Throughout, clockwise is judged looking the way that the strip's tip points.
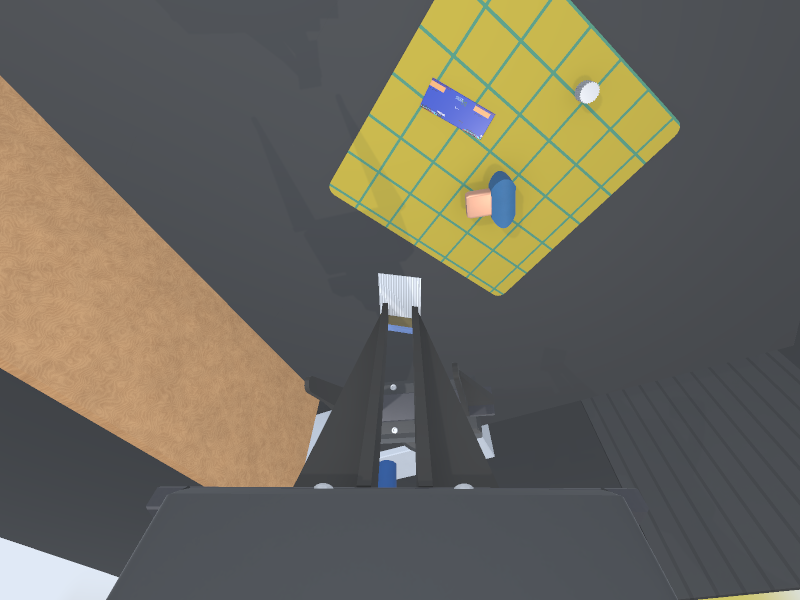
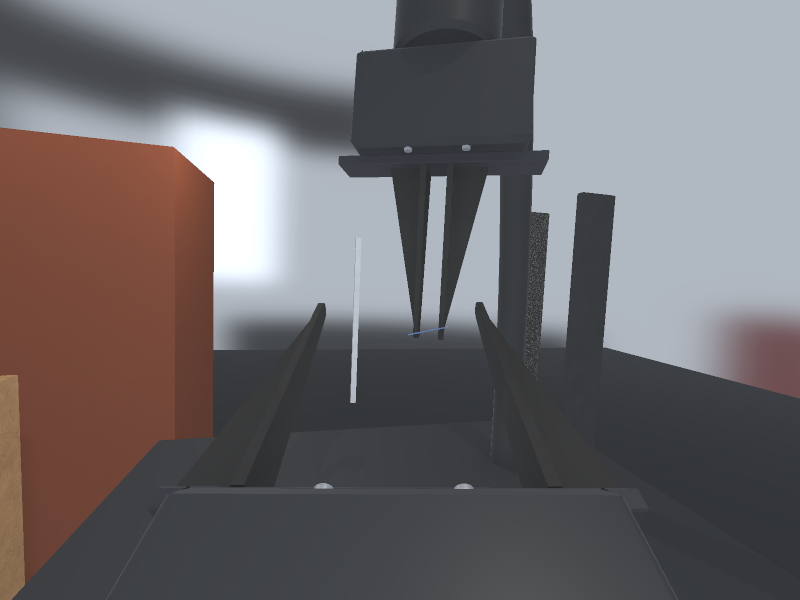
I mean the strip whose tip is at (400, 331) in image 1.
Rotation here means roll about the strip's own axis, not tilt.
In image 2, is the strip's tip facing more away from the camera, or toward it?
toward
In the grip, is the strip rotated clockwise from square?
yes
